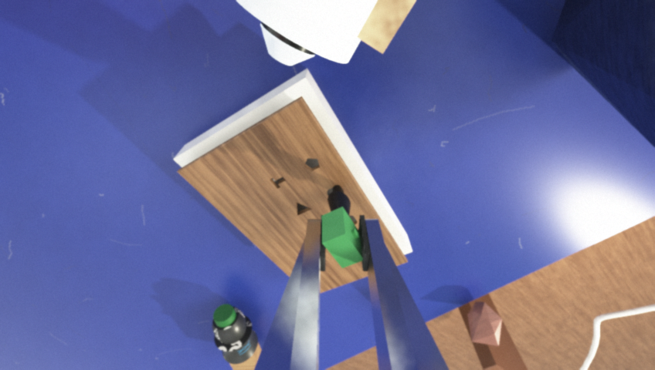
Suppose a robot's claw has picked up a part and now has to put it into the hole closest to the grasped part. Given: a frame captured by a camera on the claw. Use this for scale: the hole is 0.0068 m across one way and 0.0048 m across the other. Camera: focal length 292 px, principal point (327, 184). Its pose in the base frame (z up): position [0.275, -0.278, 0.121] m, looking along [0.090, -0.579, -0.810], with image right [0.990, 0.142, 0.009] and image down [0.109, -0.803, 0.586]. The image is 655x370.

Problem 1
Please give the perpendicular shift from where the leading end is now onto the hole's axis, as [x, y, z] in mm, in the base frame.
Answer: [-1.5, -2.7, 0.0]

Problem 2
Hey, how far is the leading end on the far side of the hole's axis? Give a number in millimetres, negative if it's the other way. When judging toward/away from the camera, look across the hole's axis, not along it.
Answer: -2

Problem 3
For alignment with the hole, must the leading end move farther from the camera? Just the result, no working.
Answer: Yes

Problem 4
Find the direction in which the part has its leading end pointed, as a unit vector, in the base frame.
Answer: [-0.01, -0.02, -1.00]

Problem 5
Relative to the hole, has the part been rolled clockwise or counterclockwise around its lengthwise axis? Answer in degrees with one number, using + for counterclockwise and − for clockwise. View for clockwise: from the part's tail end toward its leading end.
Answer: -2

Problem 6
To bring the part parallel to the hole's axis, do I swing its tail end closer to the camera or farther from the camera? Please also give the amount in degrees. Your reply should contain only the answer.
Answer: Farther, 1°

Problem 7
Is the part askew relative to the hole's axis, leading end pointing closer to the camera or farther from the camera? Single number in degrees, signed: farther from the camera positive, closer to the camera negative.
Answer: 1

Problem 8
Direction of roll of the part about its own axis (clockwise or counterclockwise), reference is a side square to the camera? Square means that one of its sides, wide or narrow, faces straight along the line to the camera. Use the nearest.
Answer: Counterclockwise

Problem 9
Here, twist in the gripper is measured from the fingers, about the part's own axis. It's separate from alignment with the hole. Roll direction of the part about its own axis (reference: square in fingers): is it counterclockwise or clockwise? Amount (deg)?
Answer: Counterclockwise, 29°

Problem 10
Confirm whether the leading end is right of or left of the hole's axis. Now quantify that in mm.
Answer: Right, 2 mm

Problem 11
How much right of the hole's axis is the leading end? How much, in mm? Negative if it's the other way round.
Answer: 2

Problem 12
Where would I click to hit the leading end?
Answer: (338, 190)

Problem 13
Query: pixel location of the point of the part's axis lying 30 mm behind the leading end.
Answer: (342, 241)

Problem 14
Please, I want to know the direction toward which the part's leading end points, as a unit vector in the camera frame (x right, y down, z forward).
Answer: [-0.02, -0.57, 0.82]

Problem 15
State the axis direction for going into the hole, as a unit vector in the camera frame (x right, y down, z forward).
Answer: [-0.01, -0.59, 0.81]

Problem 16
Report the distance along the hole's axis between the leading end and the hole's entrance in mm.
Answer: 0 mm

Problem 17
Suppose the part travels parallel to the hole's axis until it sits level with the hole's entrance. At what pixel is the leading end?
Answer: (338, 189)
